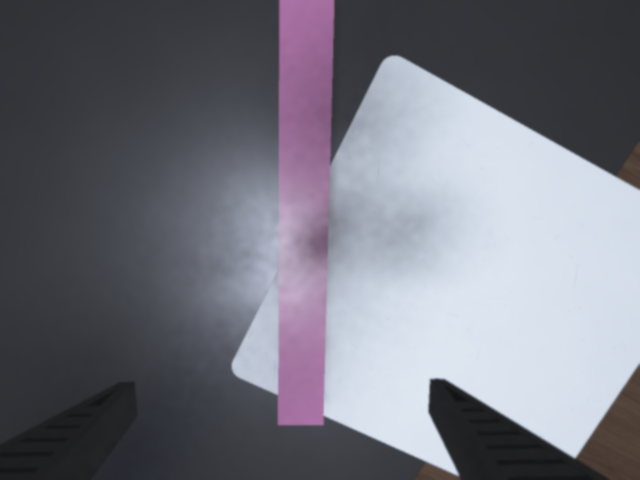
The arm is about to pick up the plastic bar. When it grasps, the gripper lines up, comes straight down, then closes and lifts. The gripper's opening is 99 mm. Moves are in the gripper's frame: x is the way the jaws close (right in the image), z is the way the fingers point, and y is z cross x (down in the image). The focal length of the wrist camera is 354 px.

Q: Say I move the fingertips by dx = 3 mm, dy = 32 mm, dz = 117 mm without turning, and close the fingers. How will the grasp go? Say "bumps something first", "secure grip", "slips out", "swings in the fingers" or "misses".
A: secure grip

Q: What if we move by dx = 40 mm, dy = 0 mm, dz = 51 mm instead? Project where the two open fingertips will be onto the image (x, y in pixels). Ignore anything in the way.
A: (272, 334) and (475, 332)

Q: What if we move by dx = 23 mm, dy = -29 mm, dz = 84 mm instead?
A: (246, 260) and (422, 259)
